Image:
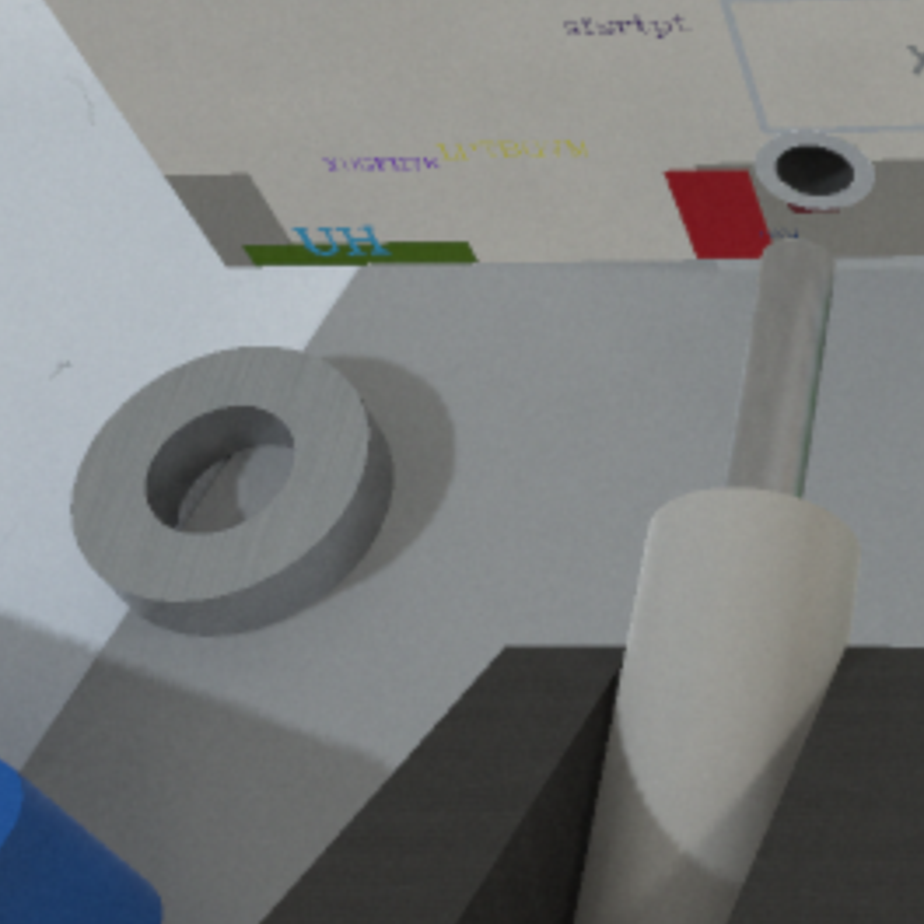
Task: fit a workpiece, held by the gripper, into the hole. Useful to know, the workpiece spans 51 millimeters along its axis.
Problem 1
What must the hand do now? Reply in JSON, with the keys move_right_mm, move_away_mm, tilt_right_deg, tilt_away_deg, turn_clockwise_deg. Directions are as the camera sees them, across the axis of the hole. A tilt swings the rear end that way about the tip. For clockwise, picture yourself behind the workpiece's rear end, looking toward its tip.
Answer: {"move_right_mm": 0.1, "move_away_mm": 0.0, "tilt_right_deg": 0, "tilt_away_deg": 0, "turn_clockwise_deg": 0}

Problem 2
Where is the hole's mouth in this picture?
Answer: [814, 170]

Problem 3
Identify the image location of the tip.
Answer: [800, 253]

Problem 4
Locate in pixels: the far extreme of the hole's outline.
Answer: [811, 195]

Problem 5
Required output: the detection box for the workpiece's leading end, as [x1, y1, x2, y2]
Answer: [774, 237, 826, 269]

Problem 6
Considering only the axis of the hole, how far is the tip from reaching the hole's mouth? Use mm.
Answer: 5.8 mm

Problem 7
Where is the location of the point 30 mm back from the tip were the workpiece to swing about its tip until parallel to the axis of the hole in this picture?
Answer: [720, 772]

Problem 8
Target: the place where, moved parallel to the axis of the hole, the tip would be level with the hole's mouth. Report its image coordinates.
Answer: [813, 170]

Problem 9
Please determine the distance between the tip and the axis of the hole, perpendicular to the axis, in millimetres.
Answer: 0.1 mm
